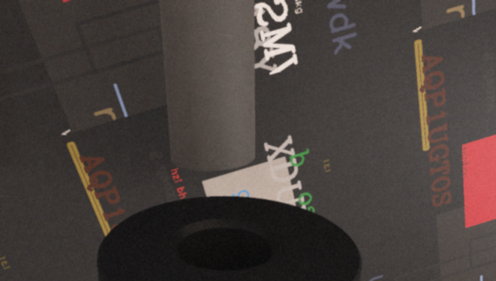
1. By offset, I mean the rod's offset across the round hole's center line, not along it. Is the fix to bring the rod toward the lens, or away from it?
Toward the lens, 8.2 mm.

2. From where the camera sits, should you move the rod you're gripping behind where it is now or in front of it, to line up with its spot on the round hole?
In front

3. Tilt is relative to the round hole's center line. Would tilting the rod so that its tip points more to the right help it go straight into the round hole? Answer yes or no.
no

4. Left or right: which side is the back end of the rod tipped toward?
Left

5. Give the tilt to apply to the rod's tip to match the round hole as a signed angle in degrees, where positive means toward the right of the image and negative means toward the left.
-3°

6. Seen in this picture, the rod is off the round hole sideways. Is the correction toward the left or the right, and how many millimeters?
Toward the right, 3.4 mm

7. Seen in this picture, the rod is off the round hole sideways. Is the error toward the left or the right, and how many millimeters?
Toward the left, 3.4 mm

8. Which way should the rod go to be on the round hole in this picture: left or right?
right
